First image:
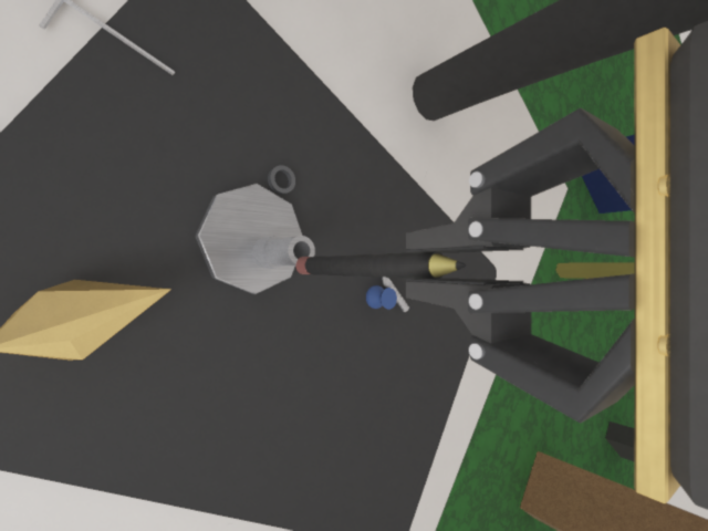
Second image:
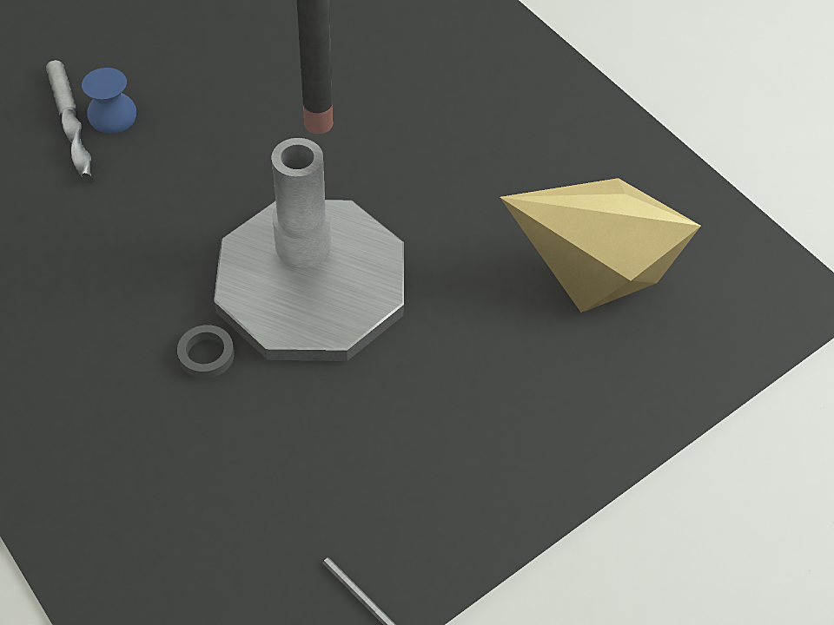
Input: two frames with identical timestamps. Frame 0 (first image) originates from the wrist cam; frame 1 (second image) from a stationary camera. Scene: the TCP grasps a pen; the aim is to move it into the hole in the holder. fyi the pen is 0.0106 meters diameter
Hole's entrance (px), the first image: (301, 250)
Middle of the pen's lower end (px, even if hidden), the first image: (302, 265)
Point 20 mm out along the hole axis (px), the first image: (318, 249)
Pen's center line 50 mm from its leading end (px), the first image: (352, 265)
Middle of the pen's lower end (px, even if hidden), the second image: (318, 125)
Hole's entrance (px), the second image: (297, 156)
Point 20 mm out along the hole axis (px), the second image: (294, 119)
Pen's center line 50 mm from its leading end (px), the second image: (313, 20)
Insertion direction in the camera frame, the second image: [-0.04, 0.56, 0.83]
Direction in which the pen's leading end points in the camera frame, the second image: [-0.04, 0.56, 0.83]
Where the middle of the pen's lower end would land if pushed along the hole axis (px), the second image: (319, 143)
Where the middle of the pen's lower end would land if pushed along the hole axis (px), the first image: (295, 265)
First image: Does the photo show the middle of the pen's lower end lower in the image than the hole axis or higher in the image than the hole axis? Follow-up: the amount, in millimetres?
Lower, 9 mm
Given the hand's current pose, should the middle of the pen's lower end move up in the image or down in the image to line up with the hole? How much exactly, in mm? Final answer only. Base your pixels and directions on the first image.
Up, 9 mm
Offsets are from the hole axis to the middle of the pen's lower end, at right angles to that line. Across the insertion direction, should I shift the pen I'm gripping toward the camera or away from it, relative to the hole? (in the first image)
I should shift it away from the camera.
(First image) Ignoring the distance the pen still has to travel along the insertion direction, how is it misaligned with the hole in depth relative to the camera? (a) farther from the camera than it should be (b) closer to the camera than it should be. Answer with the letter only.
b
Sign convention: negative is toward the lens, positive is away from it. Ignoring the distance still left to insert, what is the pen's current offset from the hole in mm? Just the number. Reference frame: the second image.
6
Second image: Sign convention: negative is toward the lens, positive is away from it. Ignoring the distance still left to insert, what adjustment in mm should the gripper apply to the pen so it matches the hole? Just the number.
-6
